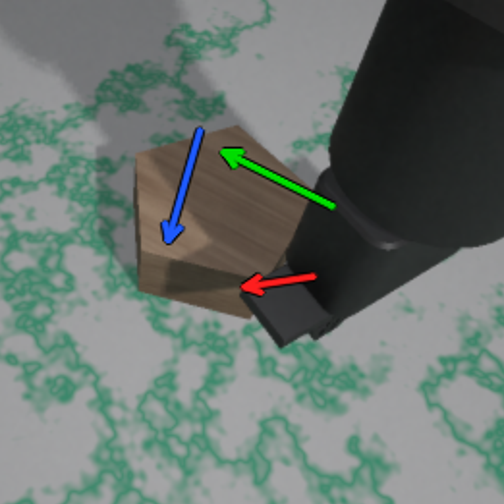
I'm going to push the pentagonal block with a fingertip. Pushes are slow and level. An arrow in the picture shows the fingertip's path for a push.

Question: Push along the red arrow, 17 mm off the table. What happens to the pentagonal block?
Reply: It slides, and turns clockwise by about 20° (seen from above).
